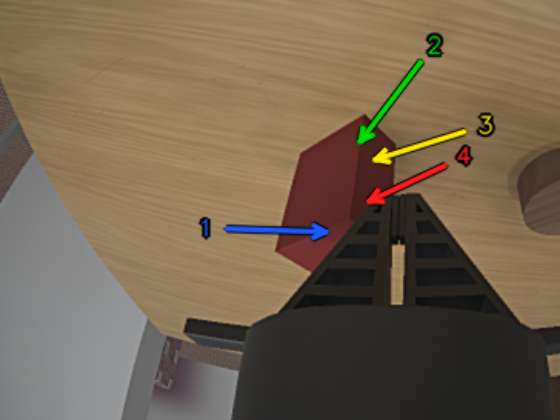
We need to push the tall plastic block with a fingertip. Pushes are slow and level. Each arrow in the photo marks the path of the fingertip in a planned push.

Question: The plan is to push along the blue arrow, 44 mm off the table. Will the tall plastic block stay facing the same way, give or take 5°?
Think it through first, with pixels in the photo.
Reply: The push goes from [227, 228] to [325, 231].
In the photo, it goes mostly right.
The center of mass is at [338, 194]. Projected to the push's height, it's at [335, 212].
The push's line passes below the center of mass.
Pushing right, below the center of mass, turns it counterclockwise.
Answer: No.
